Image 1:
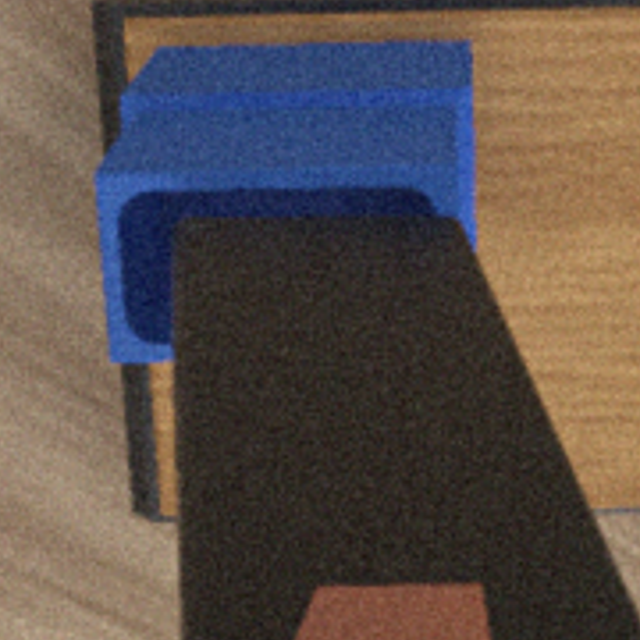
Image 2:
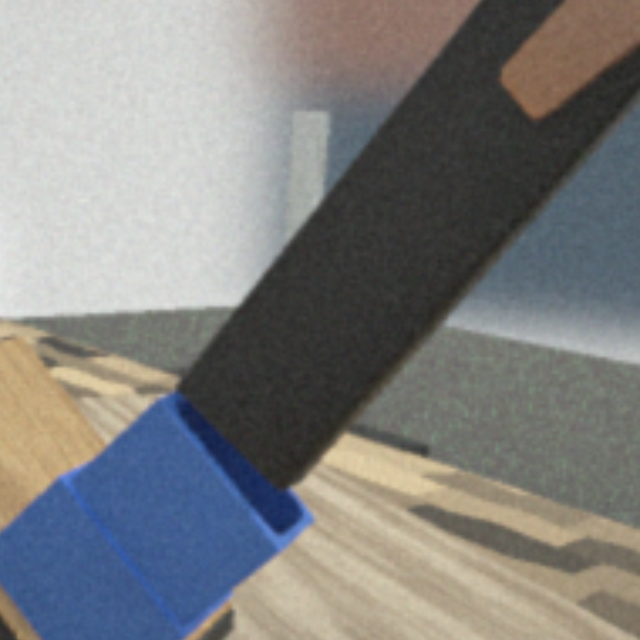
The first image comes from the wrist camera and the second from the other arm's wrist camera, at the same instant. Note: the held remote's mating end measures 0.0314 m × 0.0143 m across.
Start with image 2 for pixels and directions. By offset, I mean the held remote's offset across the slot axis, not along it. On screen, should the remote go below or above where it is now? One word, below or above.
below
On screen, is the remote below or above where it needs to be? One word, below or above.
above
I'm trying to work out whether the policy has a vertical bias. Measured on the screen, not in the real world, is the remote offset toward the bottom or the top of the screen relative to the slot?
Top
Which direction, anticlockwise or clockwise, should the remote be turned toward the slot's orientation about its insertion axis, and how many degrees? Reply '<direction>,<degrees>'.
anticlockwise,4
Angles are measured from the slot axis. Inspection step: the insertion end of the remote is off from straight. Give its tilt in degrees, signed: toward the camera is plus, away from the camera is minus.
4°
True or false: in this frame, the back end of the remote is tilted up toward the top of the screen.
True
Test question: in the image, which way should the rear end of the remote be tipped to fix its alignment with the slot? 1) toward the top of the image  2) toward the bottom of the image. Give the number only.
2
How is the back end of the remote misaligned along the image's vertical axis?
Tilted up
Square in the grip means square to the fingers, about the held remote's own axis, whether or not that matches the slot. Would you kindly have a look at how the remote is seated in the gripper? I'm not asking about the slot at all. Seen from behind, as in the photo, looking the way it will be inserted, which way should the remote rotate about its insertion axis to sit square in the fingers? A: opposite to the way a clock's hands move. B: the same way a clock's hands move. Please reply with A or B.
A
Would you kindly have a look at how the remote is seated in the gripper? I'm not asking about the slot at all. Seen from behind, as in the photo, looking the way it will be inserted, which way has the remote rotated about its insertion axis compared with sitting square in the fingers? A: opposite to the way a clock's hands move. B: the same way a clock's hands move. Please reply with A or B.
B
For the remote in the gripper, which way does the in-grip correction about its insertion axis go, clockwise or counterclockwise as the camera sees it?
counterclockwise
